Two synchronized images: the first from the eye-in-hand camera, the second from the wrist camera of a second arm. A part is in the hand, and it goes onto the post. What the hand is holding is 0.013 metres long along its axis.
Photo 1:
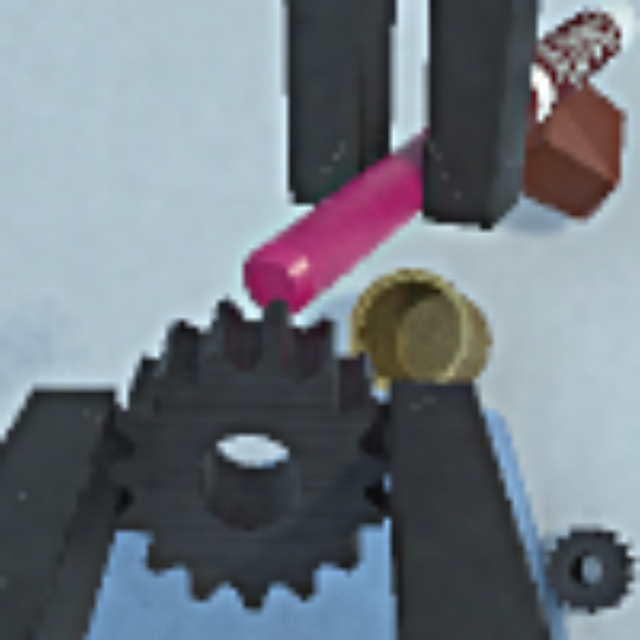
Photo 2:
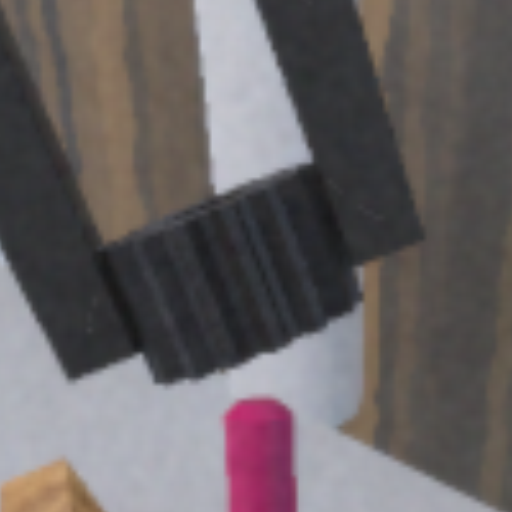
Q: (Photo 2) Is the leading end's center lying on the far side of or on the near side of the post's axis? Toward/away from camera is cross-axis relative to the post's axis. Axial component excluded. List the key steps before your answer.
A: Photo 2: leading end at x=259, y=339, post at x=257, y=401
Photo 1: leading end at x=256, y=421, post at x=272, y=284
Let g be the gap along the axis, d the offset away from photo 2's camera, and s the offset to the right in photo 2
s ≈ 0.3 mm
In photo 2 it looks 5.6 mm out along the axis: 0.98 g + 0.18 d = 5.6
In photo 1 it looks 8.0 mm across the axis (down is positive): 0.78 d - 0.62 s = 8.0
Solving: g = 3.8 mm, d = 10.5 mm
Answer: Far side
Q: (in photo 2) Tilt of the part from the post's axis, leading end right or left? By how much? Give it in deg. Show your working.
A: Leading end at x=259, y=339
10 mm back along its center line: x=217, y=235
If it were straight, that would be at x=254, y=227
The difference has a component of 37.4 px left
At about 10.93 px/mm, that's 37.4 / 10.93 = 3.4 mm
Its back end leans asin(3.4 / 10) = 20° that way, so its leading end points right
Answer: Right, 20°
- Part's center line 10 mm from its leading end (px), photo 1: x=250, y=469
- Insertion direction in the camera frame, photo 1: [0.35, -0.37, 0.86]
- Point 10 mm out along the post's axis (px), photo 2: x=253, y=284
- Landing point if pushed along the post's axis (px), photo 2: x=260, y=380
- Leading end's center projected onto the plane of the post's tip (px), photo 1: x=274, y=405
